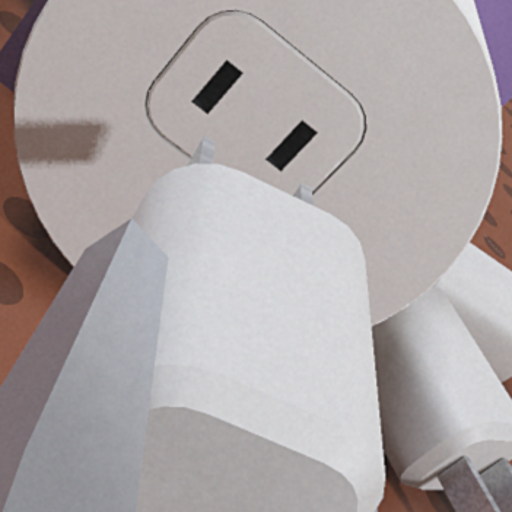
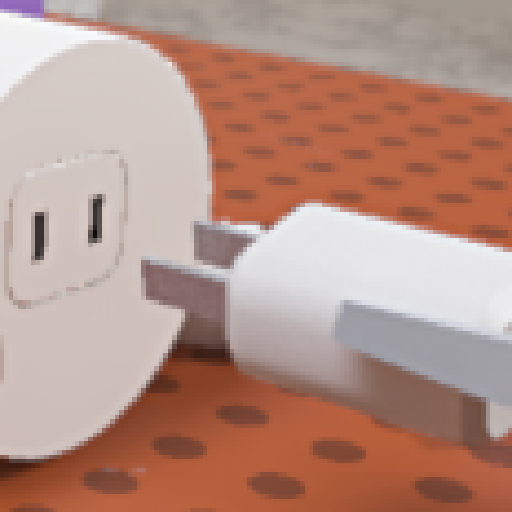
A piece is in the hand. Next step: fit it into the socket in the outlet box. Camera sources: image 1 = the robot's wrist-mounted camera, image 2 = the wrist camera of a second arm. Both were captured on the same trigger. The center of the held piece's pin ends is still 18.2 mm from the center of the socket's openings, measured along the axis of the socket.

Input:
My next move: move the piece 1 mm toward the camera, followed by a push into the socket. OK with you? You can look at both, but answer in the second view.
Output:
No. Swing the piece's back end 4° toward the camera, pivoting on its tip. Twist it 11° clockwise, as seen from its back end. Then make that move, and slide it straight in.

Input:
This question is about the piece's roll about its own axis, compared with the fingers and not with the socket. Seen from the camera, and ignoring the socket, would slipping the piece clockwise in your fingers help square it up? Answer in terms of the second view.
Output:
Yes

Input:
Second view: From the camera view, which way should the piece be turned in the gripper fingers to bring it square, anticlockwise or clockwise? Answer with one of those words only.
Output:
clockwise
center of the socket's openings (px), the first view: (254, 117)
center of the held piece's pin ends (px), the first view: (246, 181)
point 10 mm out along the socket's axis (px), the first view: (247, 149)
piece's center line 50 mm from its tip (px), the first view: (219, 496)
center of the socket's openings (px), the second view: (68, 227)
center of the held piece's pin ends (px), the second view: (169, 257)
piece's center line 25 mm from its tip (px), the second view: (330, 303)
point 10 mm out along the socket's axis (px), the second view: (120, 244)
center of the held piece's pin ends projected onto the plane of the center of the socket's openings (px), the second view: (71, 225)
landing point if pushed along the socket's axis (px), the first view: (259, 119)
